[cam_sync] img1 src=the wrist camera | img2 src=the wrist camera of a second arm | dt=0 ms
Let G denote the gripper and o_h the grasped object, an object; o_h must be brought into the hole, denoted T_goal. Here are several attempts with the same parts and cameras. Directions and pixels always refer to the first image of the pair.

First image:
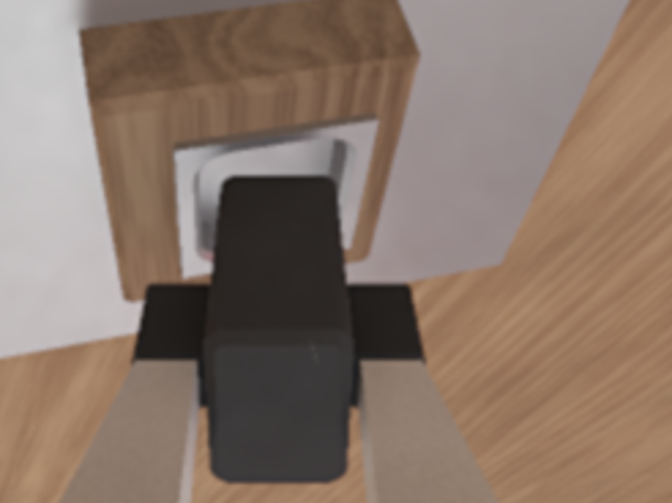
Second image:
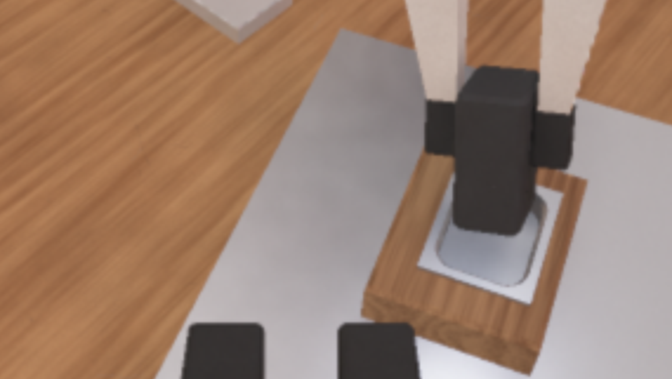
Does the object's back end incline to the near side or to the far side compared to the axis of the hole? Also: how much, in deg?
27° to the near side
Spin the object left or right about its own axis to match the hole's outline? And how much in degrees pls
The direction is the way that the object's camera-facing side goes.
0°
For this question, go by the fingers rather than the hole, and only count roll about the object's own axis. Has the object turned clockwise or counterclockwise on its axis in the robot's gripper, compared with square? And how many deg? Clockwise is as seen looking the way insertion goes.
0°
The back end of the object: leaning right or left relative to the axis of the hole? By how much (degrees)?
8° left
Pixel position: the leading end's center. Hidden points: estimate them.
(278, 239)
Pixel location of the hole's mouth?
(272, 205)

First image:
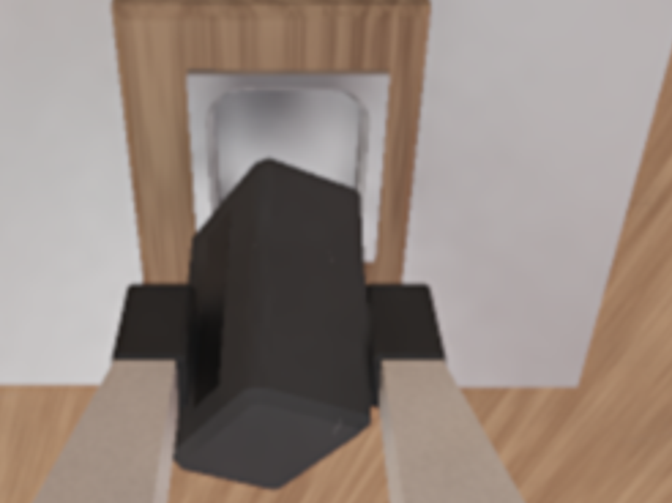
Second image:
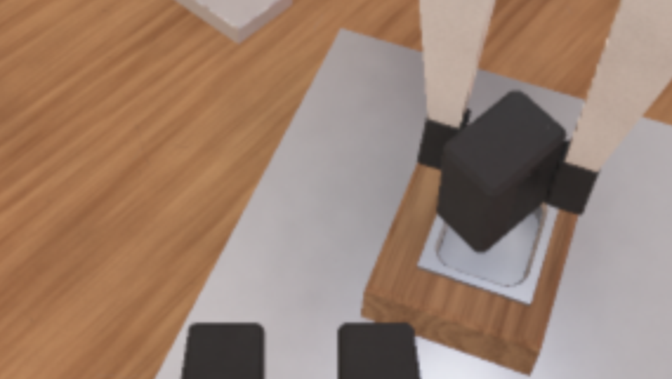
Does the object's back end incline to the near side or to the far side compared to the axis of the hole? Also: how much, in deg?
12° to the far side
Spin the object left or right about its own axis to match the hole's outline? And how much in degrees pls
29° left
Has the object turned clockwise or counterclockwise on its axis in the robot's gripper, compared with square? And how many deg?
29° clockwise
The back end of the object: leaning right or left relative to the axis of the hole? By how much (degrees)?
1° left
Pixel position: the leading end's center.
(273, 212)
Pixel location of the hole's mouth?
(287, 174)

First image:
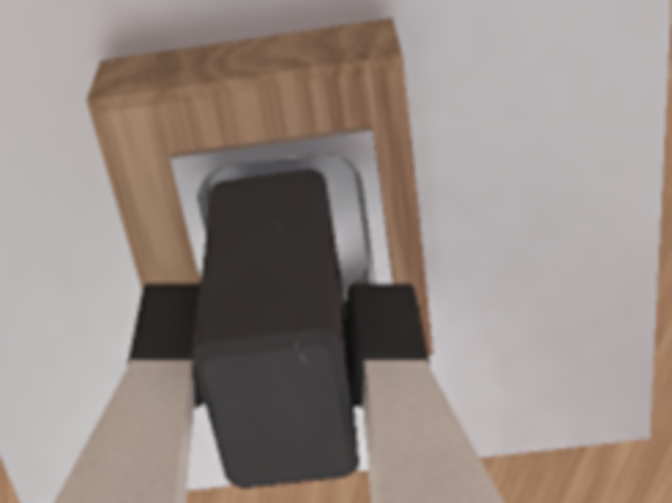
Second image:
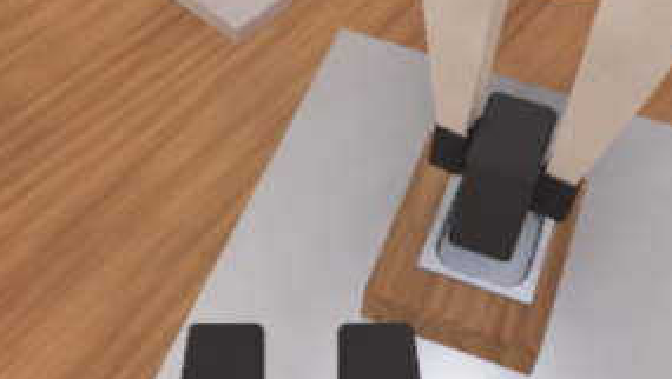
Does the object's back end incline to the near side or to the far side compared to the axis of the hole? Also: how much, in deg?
0°
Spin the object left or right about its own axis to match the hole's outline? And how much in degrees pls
0°
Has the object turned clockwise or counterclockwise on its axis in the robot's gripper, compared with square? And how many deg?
9° counterclockwise
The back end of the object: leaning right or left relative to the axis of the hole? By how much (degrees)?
0°
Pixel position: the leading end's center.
(278, 237)
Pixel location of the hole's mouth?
(289, 246)

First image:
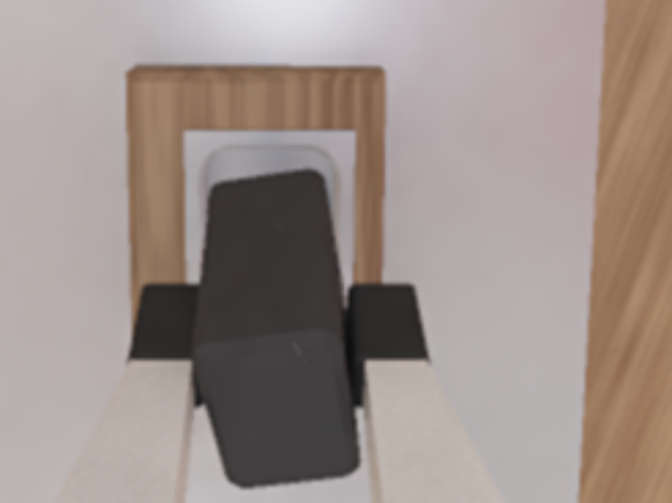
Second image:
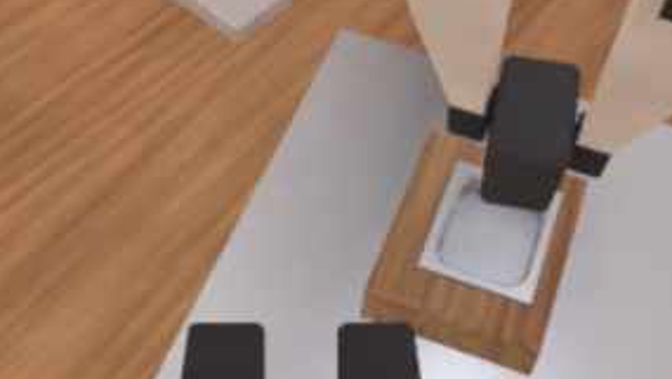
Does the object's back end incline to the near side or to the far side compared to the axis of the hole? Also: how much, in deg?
20° to the far side
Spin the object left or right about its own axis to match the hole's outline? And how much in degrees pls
10° right
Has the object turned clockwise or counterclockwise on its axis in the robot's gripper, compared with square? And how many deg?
10° counterclockwise
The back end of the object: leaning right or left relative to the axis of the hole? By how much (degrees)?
1° right
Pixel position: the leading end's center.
(278, 237)
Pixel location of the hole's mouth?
(269, 234)
